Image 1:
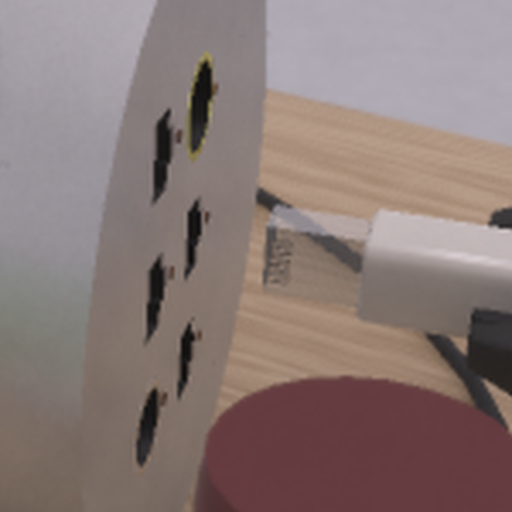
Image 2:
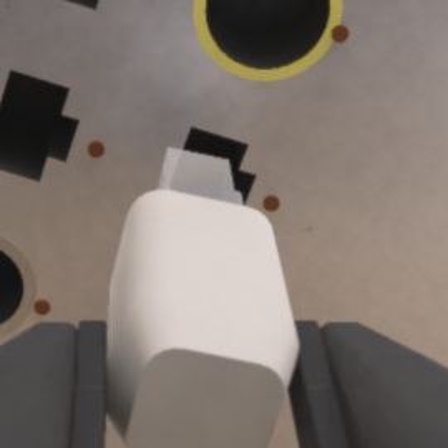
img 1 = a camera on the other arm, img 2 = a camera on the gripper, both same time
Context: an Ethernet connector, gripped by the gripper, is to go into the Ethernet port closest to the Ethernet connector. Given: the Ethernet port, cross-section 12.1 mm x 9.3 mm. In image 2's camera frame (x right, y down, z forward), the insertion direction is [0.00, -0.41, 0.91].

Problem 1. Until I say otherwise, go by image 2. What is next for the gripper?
Twist the Ethernet connector 5.4 deg clockwise, as seen from its tail end. Move the Ethernet connector 2.2 mm to the right and 3.1 mm away from the viewer. Then push it straight in.
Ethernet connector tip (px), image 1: (268, 248)
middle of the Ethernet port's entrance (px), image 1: (192, 238)
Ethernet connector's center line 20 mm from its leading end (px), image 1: (399, 269)
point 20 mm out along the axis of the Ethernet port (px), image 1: (318, 258)
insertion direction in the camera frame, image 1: [-0.97, -0.16, 0.16]
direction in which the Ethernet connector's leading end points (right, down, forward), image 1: [-0.97, -0.16, 0.16]
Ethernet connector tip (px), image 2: (185, 202)
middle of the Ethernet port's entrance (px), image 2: (202, 181)
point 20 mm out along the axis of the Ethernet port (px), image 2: (211, 254)
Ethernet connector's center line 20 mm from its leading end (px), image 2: (192, 284)
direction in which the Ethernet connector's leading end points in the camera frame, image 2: [0.00, -0.41, 0.91]
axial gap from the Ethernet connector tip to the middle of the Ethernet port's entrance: 12.7 mm
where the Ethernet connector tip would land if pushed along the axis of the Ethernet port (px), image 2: (181, 159)
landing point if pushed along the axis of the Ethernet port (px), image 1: (187, 235)
